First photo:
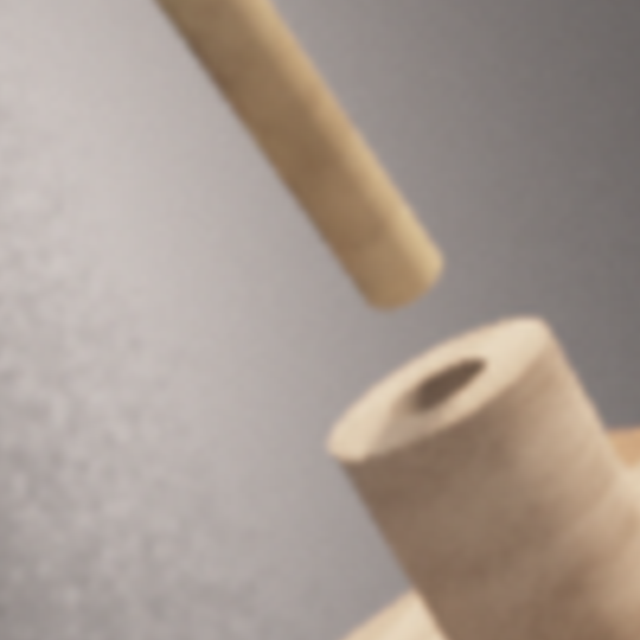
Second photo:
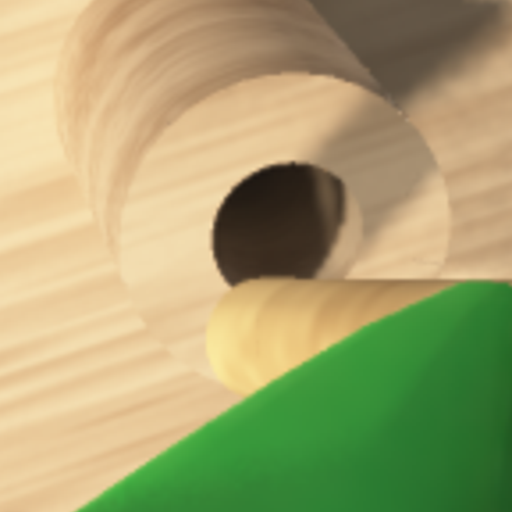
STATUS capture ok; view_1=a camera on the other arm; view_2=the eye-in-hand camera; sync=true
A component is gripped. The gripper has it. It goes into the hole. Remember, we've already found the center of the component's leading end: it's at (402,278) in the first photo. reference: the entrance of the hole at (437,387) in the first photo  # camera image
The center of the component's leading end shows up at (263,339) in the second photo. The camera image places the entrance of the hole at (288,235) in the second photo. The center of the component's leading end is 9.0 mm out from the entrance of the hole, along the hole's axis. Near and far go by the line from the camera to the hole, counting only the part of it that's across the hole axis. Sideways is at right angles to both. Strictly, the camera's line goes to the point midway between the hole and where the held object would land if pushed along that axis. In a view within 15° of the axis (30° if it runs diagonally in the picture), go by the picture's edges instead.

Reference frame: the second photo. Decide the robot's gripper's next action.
Tilt the component's rear end 19 deg left and 11 deg farther from the camera, pivoting on its tip. Shift the component 4.6 mm right and 1.4 mm closer to the camera. Then push it straight in.
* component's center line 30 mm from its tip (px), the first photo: (230,28)
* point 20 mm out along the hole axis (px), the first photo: (325,191)
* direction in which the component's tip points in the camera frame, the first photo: [0.45, 0.63, 0.63]
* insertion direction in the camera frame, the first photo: [0.47, 0.83, 0.30]
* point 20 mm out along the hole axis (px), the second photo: (359,348)
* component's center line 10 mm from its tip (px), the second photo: (328,343)
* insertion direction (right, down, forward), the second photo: [-0.34, -0.36, 0.87]
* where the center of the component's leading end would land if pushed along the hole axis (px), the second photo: (236,289)
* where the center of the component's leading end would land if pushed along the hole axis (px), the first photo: (450,364)
